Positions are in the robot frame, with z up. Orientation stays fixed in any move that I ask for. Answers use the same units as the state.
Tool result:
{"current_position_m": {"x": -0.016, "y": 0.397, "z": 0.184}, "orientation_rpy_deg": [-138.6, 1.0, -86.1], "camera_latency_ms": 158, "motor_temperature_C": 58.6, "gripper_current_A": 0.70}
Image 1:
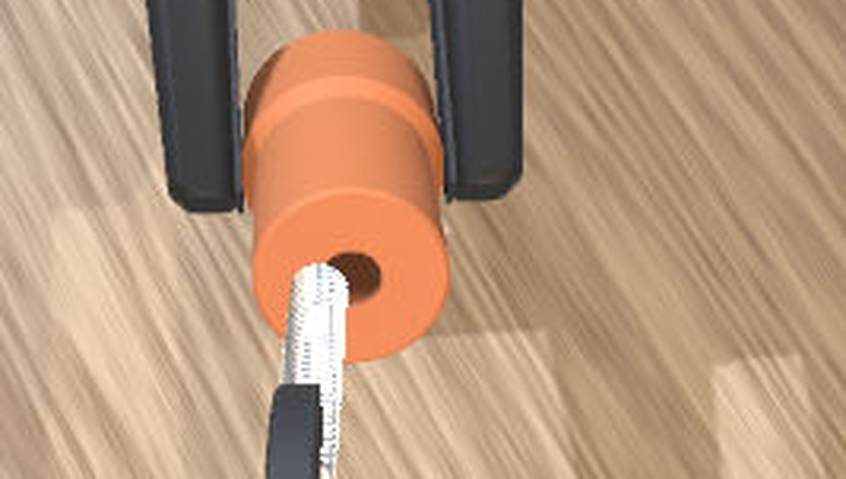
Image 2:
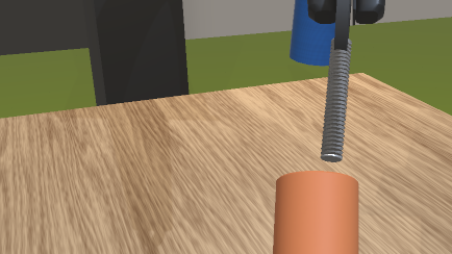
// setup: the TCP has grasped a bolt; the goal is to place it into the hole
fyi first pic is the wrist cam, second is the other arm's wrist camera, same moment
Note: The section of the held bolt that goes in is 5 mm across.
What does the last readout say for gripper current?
0.70 A

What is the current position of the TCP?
{"x": -0.016, "y": 0.397, "z": 0.184}
